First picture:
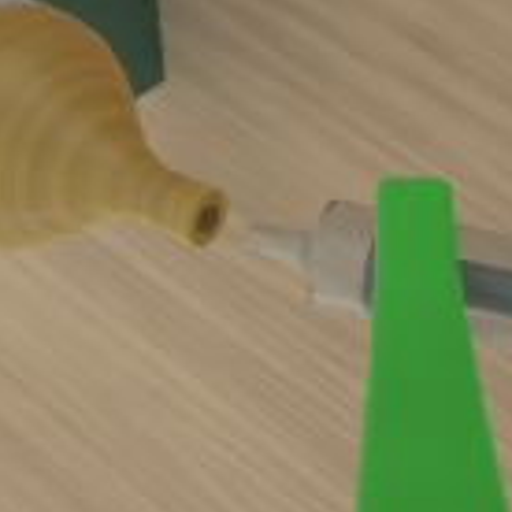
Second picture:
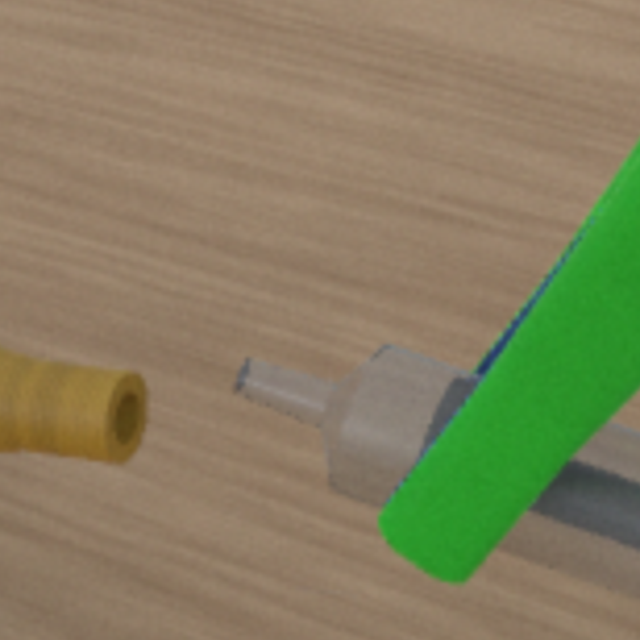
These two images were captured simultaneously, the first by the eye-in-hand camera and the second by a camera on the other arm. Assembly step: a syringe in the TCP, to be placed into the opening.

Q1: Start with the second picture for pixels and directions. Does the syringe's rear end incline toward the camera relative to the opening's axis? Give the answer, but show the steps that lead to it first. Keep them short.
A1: If it were straight, the syringe would be seen about 67° from end-on
It's seen about 77° from end-on
Its rear end leans 77 - 67 = 10° away from the camera, so its tip points toward the camera
Answer: No
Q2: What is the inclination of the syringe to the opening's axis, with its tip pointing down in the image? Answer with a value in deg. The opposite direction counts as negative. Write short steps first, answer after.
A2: Tip at (242,375)
30 mm back along its center line: (553,485)
If it were straight, that would be at (559,416)
The difference has a component of 70.0 px down in the image
At about 11.35 px/mm, that's 70.0 / 11.35 = 6.2 mm
Its rear end leans asin(6.2 / 30) = 12° that way, so its tip points up in the image
Answer: -12
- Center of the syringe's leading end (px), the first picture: (246,234)
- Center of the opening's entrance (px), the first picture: (208,219)
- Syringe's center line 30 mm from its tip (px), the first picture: (465,283)
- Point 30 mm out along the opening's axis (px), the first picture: (385,303)
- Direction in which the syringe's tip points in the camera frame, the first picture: [-0.94, -0.19, 0.27]
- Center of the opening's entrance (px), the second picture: (127,417)
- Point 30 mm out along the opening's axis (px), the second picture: (439,459)
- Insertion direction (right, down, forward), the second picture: [-0.97, -0.10, 0.22]
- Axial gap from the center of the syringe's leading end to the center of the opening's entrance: 9.9 mm
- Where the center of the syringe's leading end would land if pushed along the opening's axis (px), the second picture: (142,363)
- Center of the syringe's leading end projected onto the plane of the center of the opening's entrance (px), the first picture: (190,207)
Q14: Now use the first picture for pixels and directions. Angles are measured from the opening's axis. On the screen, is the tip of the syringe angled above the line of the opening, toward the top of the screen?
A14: No
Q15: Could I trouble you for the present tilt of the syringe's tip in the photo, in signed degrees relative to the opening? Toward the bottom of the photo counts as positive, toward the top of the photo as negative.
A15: +12°
